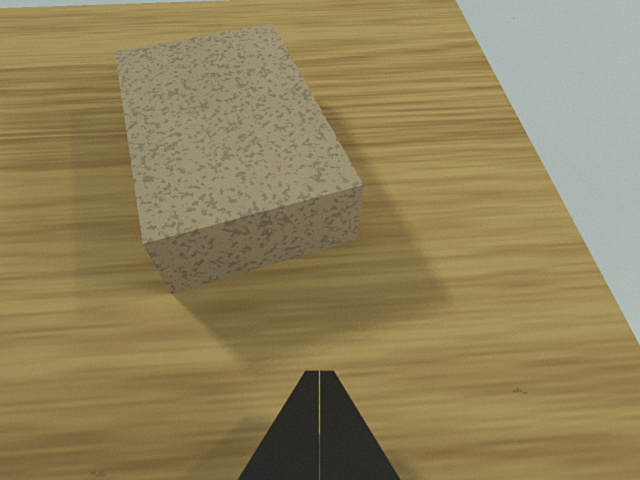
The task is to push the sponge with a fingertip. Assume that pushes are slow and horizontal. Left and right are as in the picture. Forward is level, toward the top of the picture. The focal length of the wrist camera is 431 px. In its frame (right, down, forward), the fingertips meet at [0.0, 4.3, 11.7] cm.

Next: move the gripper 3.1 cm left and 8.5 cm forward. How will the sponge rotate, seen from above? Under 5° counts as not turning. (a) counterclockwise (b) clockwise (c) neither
c

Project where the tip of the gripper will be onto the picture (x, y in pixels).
[240, 173]

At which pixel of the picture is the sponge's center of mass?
[228, 139]

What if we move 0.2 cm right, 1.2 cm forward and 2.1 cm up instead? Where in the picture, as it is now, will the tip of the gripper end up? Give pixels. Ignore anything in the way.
[328, 325]
